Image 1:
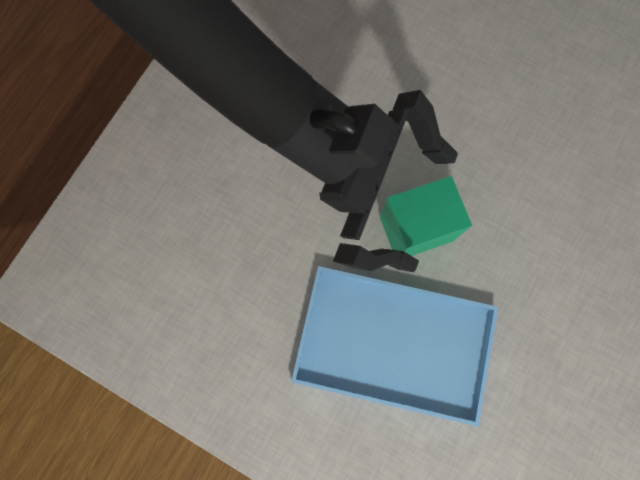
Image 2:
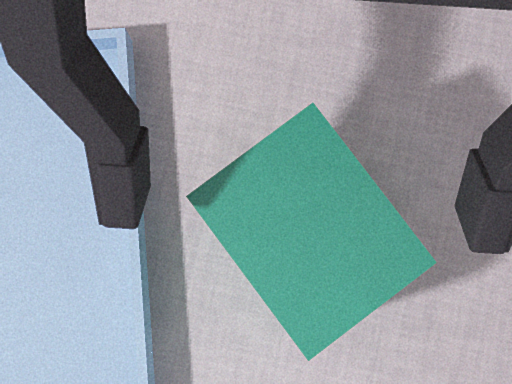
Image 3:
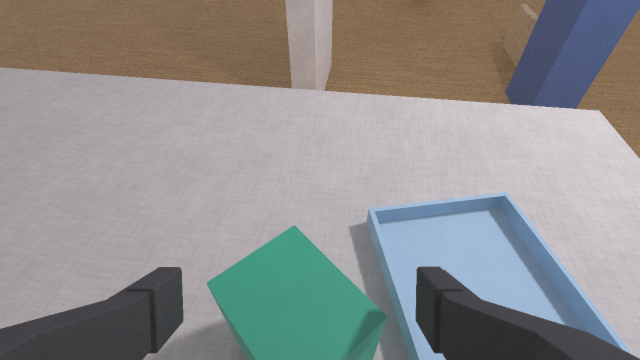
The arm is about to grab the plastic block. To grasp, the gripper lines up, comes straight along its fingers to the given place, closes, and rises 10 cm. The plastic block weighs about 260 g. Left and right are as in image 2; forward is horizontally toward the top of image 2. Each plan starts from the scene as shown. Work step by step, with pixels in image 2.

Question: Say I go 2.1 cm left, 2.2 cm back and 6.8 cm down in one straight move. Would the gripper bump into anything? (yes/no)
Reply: Path of the gripper's tip: (302, 217) to (242, 280)
Height above the table: 9.1 cm to 2.3 cm
After 1.9 cm, a finger hits the plastic block at (436, 262).
Answer: yes

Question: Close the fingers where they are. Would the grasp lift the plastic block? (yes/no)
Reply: Open fingertips: (144, 206) and (461, 227)
Their height above the table: 9.1 cm
Way in: clear.
Between the pads: nothing. They close 0.3 cm to the side of it.
Answer: no

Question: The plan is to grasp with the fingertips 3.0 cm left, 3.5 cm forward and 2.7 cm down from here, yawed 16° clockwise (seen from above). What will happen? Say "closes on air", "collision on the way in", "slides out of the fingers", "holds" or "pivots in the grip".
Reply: Open fingertips: (84, 79) and (344, 171)
Their height above the table: 6.4 cm
Way in: a finger hits the plastic block at (355, 158).
Answer: collision on the way in

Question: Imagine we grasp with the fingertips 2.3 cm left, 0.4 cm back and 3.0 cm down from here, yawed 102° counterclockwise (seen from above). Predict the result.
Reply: Open fingertips: (214, 98) and (255, 374)
Their height above the table: 6.1 cm
Way in: clear.
The fingers overlap it by 2.1 cm from their tips.
They meet a corner or a slope.
That's too steep for friction to hold.
Answer: It slips out as the fingers close.

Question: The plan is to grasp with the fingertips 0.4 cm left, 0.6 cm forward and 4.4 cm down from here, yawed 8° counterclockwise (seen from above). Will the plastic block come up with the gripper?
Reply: Open fingertips: (153, 216) and (414, 199)
Their height above the table: 4.6 cm
Way in: clear.
The fingers overlap it by 4.6 cm from their tips.
Width at the pads: 7.0 cm
Once gripped, the pads press on it about 10° from head-on.
Weight: about 260 g
Center of mass: (302, 233)
The pads can hold that.
Answer: Yes.
